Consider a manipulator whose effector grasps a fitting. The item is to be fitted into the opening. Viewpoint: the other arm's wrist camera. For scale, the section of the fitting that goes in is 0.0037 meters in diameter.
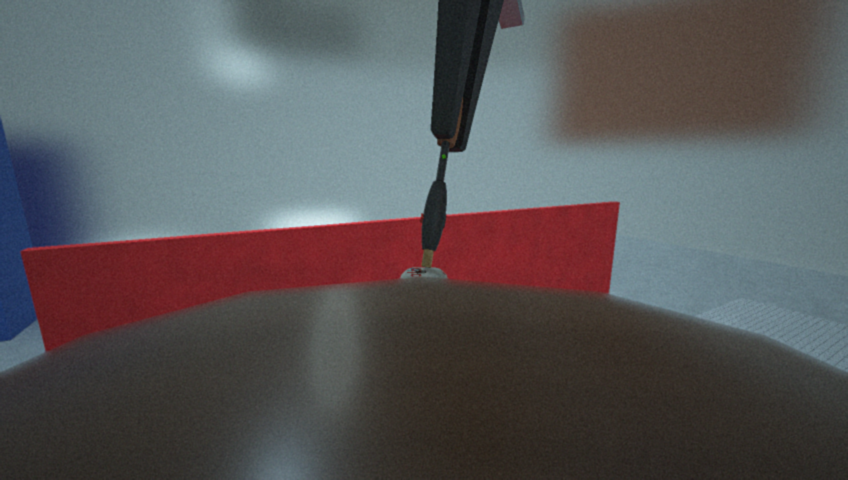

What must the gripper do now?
Swing the fitting's rear end 9 degrees left and 20 degrees to the near side, pivoting on its lower end. Move the fitting 2 mm left and 3 mm to the near side. Then slide it straight in.
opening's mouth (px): (420, 271)
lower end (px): (426, 267)
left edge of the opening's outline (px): (414, 271)
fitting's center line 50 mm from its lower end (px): (446, 140)
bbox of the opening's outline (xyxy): [414, 270, 426, 273]
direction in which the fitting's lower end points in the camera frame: [-0.16, 0.98, -0.13]
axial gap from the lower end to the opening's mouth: 1 mm
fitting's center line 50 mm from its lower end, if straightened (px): (426, 125)
